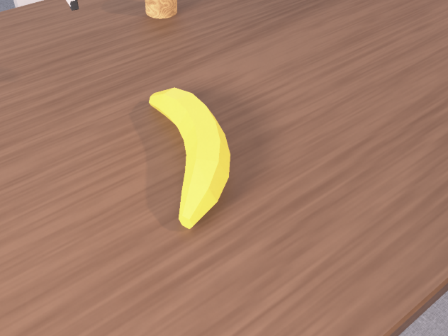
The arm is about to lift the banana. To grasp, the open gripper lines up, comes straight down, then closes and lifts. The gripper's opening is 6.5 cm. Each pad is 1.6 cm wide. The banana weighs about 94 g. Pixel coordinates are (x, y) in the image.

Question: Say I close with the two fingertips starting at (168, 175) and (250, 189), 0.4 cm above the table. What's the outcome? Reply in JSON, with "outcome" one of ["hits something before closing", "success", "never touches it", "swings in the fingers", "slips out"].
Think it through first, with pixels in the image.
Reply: Way in: clear.
The fingers overlap it by 2.6 cm from their tips.
Width at the pads: 3.5 cm
Once gripped, the pads press on it about 5° from head-on.
Weight: about 94 g
Center of mass: (195, 139), 4.1 cm horizontally from the middle of where it's gripped
The pads can hold that.
Answer: {"outcome": "success"}
